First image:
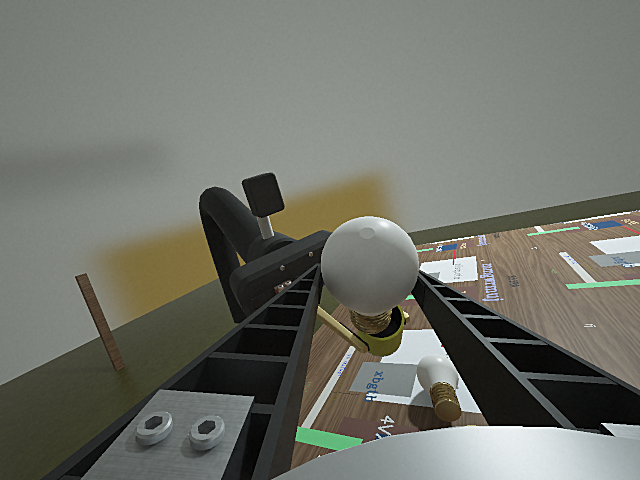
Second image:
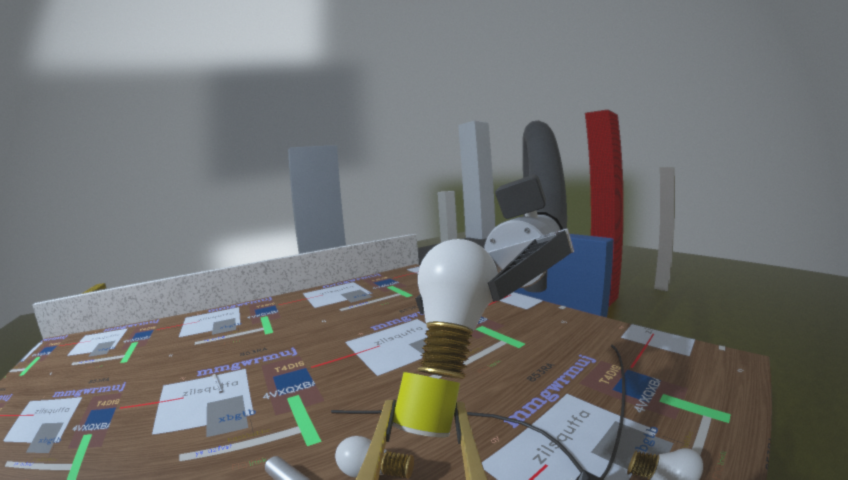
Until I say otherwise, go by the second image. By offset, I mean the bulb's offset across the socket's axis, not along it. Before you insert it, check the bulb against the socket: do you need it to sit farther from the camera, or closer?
Farther
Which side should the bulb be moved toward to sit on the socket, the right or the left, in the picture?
left
